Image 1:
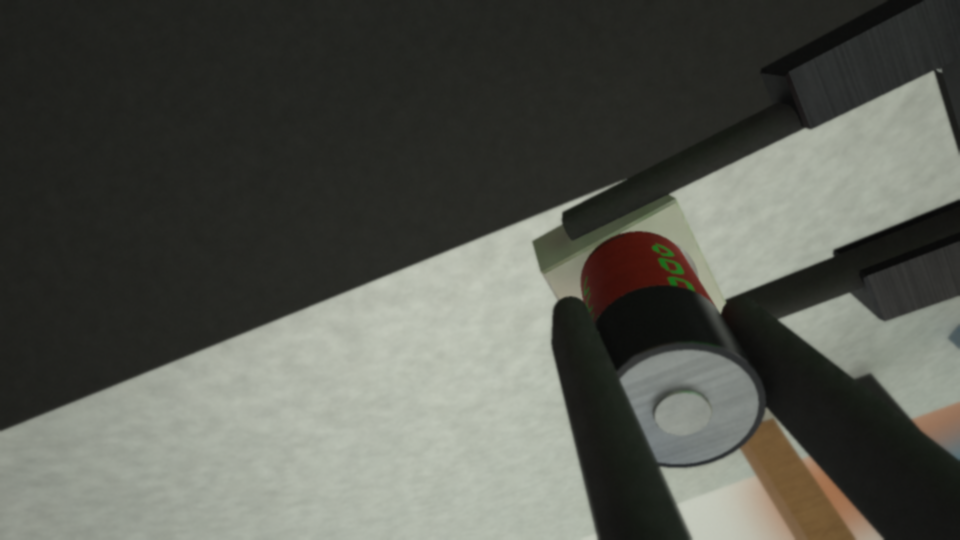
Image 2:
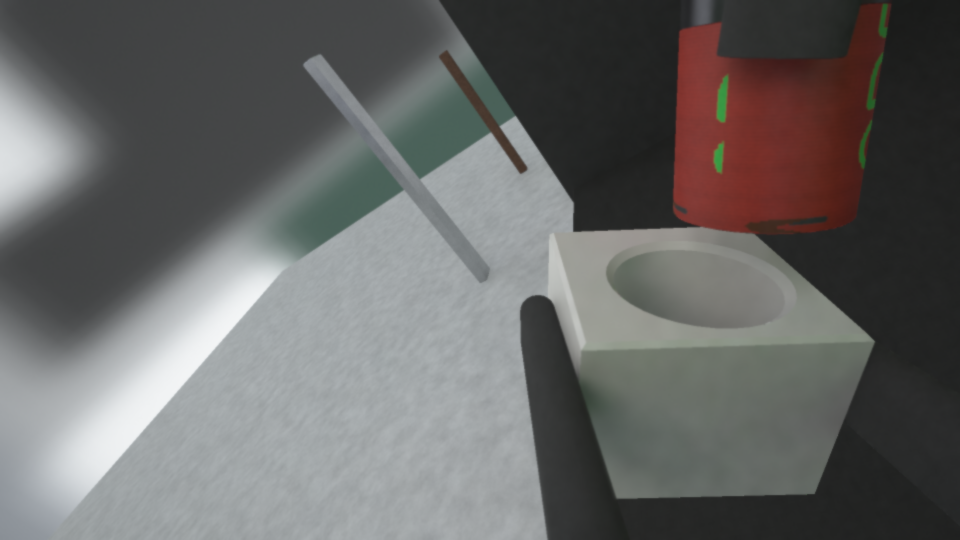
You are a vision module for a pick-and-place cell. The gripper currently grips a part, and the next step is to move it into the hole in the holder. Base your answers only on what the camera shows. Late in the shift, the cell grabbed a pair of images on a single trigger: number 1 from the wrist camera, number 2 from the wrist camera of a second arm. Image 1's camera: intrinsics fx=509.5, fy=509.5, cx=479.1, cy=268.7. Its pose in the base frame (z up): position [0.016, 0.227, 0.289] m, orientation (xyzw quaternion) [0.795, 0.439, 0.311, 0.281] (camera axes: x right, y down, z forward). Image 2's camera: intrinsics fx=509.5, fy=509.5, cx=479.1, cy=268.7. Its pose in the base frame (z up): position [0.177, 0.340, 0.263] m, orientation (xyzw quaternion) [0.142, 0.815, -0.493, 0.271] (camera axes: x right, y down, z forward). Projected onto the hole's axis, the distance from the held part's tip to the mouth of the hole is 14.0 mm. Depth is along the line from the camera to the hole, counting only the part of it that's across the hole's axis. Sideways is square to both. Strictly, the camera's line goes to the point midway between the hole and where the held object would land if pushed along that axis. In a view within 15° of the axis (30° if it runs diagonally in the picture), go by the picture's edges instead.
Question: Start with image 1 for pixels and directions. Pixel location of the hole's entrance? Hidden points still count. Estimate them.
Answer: (643, 289)

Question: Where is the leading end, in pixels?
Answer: (633, 279)

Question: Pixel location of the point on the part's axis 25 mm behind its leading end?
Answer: (648, 320)

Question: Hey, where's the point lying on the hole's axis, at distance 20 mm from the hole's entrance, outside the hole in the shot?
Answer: (661, 312)

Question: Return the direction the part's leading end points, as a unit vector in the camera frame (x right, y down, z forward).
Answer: [0.11, -0.42, 0.90]

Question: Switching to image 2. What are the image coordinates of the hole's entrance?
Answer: (695, 278)

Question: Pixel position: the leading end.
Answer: (758, 211)

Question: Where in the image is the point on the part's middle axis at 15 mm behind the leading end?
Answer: (765, 137)

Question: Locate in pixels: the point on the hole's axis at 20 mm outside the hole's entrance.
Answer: (711, 190)

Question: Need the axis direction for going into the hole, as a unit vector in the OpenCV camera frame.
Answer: [0.04, 0.88, 0.47]

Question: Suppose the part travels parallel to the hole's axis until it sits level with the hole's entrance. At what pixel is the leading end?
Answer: (744, 271)

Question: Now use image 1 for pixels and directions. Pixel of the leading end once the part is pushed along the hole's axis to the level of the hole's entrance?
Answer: (622, 265)

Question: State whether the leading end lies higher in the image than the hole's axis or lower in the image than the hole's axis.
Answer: Higher

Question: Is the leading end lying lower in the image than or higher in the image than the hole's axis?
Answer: Higher

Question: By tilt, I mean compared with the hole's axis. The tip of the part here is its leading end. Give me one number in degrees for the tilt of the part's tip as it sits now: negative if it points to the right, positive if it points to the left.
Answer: -5°

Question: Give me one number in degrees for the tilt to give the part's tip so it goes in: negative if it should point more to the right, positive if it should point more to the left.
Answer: +5°

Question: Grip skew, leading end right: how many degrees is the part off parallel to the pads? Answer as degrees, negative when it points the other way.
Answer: 5

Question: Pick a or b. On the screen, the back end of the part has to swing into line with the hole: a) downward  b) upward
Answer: b

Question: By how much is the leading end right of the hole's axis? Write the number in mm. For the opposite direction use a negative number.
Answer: -8

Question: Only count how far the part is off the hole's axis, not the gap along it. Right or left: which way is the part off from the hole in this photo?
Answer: It's off to the left.
